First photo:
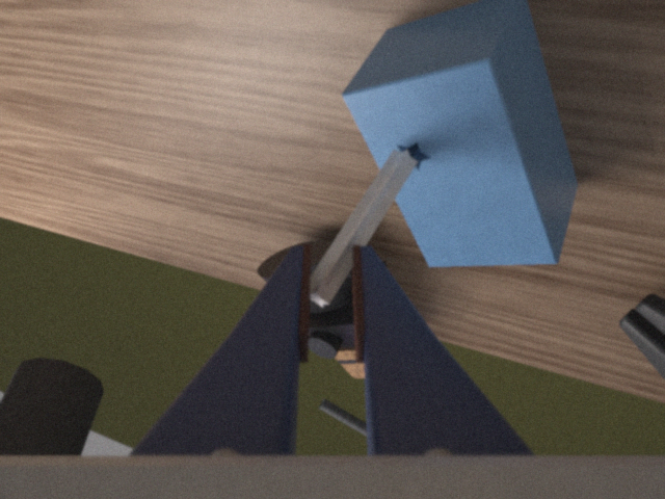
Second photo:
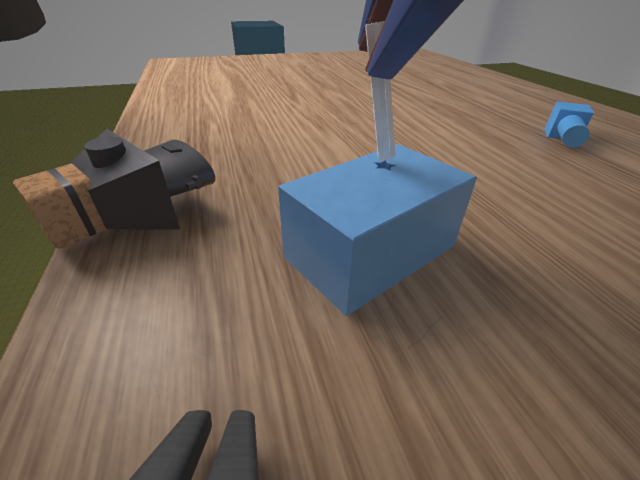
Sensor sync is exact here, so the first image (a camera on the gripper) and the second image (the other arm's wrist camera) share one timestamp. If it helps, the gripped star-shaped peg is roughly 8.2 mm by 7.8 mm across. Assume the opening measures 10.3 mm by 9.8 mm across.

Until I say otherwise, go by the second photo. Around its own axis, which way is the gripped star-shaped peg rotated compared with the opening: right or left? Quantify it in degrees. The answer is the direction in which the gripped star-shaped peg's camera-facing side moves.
4° left

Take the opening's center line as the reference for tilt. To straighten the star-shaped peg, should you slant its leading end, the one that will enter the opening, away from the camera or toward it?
away

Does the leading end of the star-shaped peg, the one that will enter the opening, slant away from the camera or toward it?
toward

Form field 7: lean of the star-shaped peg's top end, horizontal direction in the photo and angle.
Left, 12°

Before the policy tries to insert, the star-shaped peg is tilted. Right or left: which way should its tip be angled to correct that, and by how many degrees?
Left, 12 degrees

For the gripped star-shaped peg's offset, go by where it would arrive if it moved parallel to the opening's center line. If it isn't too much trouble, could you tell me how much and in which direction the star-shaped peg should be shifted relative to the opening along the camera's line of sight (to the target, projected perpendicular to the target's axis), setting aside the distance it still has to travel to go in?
1.8 mm toward the camera

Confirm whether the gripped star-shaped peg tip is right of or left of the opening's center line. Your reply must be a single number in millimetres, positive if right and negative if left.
+0.2

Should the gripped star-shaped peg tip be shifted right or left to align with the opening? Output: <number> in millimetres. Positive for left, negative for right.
+0.2

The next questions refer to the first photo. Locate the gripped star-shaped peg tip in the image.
(404, 158)

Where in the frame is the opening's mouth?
(412, 155)

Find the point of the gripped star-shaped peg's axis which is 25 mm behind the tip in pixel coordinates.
(365, 220)

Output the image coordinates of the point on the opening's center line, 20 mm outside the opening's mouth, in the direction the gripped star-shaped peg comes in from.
(390, 199)

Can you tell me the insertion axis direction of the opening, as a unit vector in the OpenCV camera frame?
[0.40, -0.71, 0.57]

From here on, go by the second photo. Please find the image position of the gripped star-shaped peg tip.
(386, 157)

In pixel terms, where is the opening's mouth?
(384, 165)

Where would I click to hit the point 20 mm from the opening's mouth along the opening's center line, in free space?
(390, 121)

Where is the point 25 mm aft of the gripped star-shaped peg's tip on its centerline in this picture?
(381, 101)

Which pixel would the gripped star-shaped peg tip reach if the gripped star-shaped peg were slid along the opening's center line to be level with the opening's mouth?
(385, 163)

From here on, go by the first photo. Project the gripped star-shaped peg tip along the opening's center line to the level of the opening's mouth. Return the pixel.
(407, 152)
